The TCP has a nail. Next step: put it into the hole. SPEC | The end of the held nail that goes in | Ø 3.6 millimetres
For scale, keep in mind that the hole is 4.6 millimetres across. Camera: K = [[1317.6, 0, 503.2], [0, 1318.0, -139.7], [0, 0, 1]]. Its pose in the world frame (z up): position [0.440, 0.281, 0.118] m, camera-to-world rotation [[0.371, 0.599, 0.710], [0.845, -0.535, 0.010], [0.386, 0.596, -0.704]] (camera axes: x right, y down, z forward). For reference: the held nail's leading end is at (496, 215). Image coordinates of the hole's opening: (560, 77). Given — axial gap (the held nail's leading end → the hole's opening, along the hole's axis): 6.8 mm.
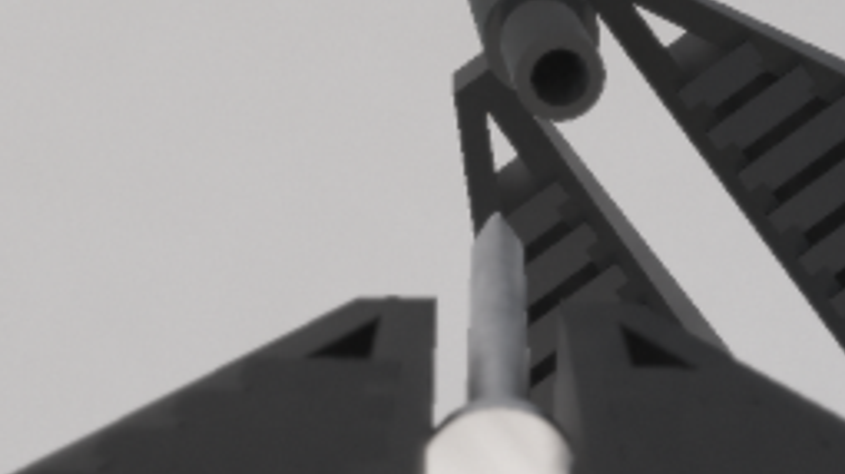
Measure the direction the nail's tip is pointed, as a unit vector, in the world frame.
[0.57, 0.11, -0.82]
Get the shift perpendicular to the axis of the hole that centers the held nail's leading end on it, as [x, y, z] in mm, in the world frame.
[-3.2, 9.0, -2.2]
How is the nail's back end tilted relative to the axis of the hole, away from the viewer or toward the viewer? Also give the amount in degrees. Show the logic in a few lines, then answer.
If it were straight, the nail would be seen about 24° from end-on
It's seen about 27° from end-on
Its back end leans 27 - 24 = 3° away from the viewer, so its tip points toward the viewer
Final answer: away, 3°
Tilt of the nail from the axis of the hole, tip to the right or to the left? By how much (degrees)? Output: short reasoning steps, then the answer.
Tip at (496, 215)
20 mm back along its center line: (497, 380)
If it were straight, that would be at (530, 358)
The difference has a component of 38.4 px to the left
At about 17.53 px/mm, that's 38.4 / 17.53 = 2.2 mm
Its back end leans asin(2.2 / 20) = 6° that way, so its tip points to the right
Final answer: right, 6°
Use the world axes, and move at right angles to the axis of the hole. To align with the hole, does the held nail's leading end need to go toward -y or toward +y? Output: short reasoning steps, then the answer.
Move to the right ≈ 7.8 mm, along [0.19, 0.97, 0.14]
Move away from the viewer ≈ -5.9 mm, along [0.79, -0.24, 0.56]
y: 7.8 × 0.97 + -5.9 × -0.24 = 9.0 mm
Final answer: +y
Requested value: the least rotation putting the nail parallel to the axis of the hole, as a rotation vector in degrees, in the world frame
[-5, 0, -4]
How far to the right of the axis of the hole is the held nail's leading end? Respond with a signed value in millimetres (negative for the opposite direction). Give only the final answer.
-7.8
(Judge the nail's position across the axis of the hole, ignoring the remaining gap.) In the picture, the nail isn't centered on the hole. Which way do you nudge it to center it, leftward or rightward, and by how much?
Rightward, 7.8 mm
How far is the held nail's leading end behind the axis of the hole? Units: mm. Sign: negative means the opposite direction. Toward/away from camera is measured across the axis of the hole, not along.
5.9
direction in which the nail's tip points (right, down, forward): [-0.01, -0.21, 0.98]
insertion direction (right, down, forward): [-0.10, -0.14, 0.98]
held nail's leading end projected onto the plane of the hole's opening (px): (488, 180)
